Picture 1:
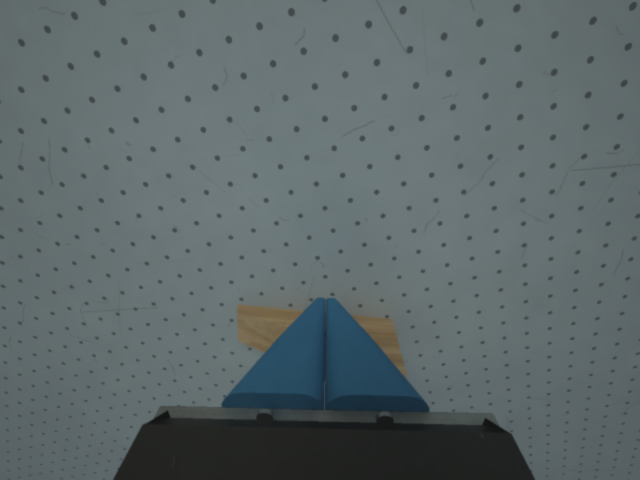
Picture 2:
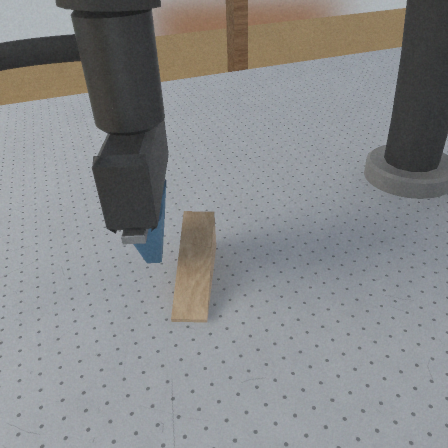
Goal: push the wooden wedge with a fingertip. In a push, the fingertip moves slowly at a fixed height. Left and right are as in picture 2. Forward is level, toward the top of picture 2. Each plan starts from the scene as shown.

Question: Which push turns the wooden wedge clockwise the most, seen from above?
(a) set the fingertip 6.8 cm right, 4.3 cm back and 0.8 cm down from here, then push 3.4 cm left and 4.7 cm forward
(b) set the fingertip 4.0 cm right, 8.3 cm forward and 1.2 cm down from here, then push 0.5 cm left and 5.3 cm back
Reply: (a)
